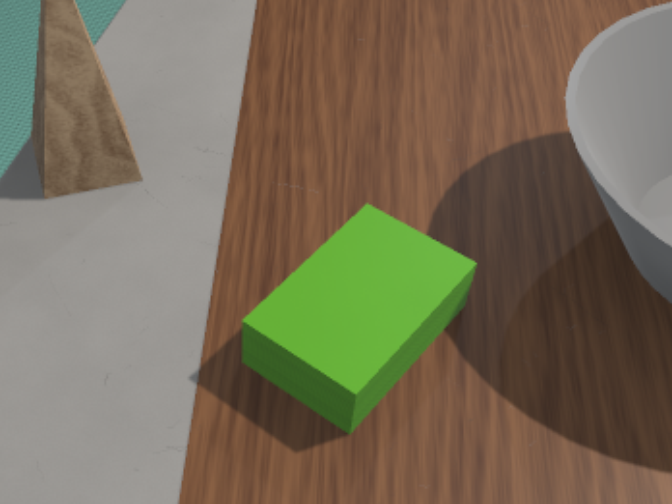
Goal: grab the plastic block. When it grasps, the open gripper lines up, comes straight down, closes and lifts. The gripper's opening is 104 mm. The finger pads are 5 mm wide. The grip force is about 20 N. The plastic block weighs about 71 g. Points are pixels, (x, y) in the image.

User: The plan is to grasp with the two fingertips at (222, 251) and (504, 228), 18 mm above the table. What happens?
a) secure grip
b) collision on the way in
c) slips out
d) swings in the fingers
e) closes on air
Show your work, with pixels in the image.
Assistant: Way in: clear.
The fingers overlap it by 5 mm from their tips.
They meet a corner or a slope.
That's too steep for friction to hold.
Answer: c
